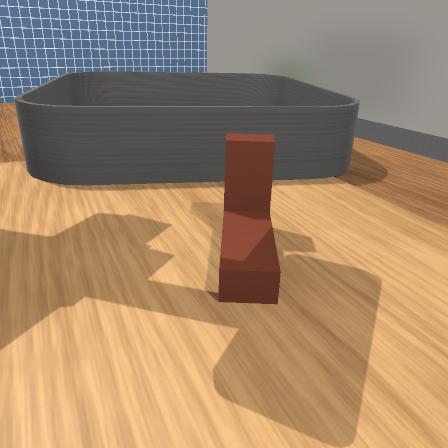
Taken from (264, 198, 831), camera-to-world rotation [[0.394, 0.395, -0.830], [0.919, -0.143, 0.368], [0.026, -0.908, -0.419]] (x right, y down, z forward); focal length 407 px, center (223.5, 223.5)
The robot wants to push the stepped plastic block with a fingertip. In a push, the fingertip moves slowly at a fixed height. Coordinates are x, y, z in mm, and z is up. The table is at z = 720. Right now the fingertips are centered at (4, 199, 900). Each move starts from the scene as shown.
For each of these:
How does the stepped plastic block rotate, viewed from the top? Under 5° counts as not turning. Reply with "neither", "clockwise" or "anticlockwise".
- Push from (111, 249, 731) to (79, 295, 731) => anticlockwise
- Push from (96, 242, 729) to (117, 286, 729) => anticlockwise
